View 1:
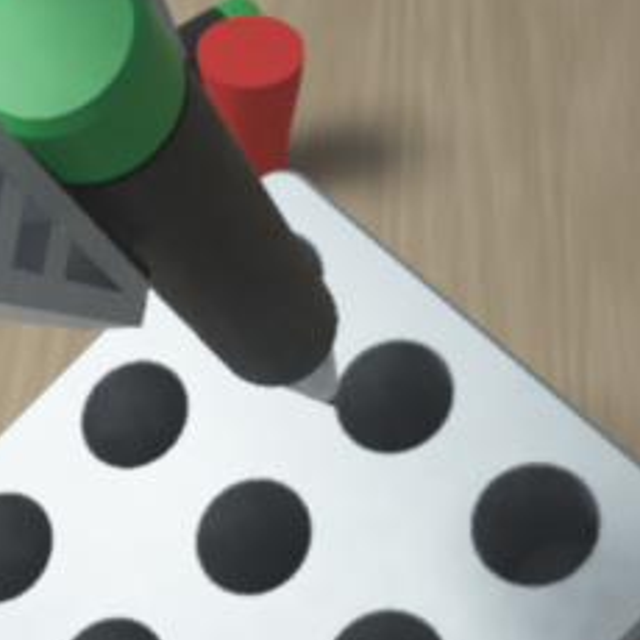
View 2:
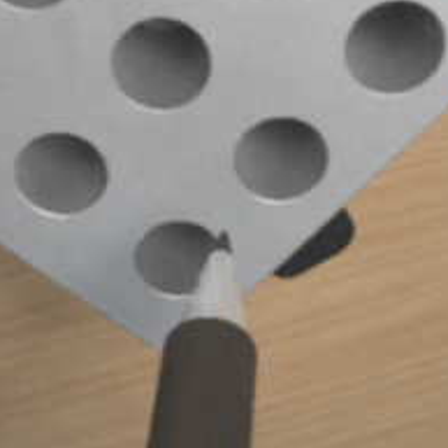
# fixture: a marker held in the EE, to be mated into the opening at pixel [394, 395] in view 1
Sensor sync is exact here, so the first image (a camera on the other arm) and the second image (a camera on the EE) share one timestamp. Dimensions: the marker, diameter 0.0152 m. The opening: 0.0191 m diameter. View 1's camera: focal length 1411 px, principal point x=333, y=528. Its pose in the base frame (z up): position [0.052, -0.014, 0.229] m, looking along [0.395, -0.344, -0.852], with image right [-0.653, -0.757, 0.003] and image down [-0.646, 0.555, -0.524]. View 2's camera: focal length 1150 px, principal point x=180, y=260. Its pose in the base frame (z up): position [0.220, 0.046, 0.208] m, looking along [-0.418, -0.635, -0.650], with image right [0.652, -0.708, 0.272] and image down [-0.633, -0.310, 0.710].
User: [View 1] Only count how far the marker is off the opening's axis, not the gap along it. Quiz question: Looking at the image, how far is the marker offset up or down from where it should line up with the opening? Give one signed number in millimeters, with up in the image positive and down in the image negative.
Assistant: -12.3 mm

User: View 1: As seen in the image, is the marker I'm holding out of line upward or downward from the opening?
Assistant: downward

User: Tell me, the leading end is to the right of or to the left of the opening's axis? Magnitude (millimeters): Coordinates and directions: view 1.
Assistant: 1.8 mm left

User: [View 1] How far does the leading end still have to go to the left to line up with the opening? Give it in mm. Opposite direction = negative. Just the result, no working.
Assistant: -1.8

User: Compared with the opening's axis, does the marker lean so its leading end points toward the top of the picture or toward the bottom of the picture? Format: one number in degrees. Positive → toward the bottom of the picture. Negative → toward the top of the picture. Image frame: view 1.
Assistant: -6

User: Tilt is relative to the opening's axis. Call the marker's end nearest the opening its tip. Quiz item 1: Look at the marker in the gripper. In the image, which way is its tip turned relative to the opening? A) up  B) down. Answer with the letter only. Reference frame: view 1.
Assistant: A

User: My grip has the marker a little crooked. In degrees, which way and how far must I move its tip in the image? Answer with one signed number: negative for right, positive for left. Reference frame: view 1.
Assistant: -3°

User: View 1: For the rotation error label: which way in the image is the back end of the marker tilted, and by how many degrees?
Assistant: Right, 3°
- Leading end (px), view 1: x=335, y=402
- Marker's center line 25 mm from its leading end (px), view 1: x=291, y=345
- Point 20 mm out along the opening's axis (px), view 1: x=362, y=344
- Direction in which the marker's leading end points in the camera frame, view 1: [0.22, 0.19, 0.96]
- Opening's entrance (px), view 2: x=280, y=160
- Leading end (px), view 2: x=224, y=234
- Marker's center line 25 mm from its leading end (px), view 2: x=213, y=322
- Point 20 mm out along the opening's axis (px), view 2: x=288, y=212
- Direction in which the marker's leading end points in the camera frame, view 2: [0.10, -0.60, 0.79]
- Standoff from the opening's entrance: 28.4 mm
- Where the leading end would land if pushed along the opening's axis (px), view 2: x=219, y=159
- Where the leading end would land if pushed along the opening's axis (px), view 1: x=383, y=469
